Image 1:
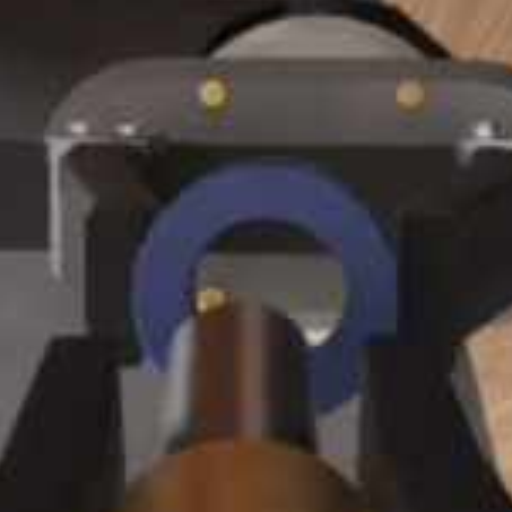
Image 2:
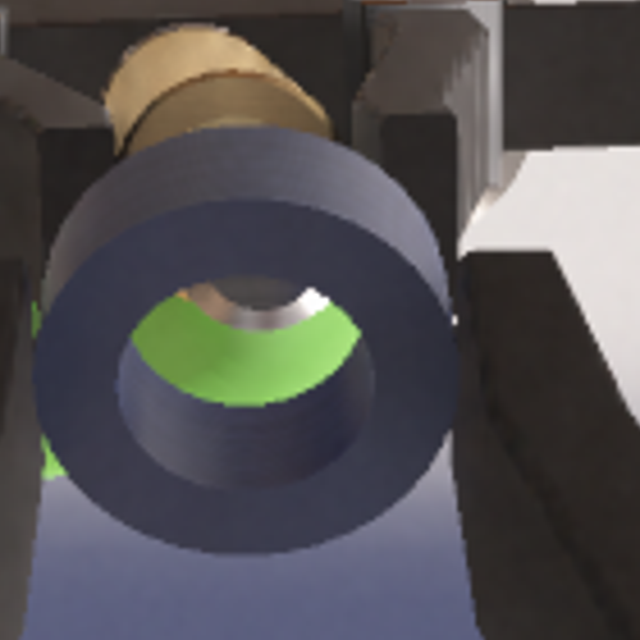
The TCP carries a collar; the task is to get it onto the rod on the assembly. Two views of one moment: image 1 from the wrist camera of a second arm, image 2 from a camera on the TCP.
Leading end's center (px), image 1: (265, 299)
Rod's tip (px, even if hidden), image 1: (240, 354)
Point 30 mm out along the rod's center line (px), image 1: (239, 213)
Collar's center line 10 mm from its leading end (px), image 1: (271, 285)
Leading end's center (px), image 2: (244, 304)
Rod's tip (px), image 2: (263, 247)
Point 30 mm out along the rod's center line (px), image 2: (309, 331)
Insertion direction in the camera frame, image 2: [-0.06, -0.24, 0.97]
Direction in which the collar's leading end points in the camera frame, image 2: [0.01, -0.56, 0.83]
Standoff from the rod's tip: 13 mm
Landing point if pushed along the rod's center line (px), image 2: (229, 269)
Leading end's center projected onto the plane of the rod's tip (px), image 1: (267, 368)
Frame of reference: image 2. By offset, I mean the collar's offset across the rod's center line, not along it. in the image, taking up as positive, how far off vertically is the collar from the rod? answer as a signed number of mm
-2 mm
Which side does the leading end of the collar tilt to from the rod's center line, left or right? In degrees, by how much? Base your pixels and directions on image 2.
4° right
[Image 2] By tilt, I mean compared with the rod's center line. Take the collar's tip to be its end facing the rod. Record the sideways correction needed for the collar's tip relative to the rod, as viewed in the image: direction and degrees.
Left, 4°
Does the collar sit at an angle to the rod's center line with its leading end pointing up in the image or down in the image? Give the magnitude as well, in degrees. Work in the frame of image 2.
20° up
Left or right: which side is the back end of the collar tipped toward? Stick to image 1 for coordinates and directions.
Right
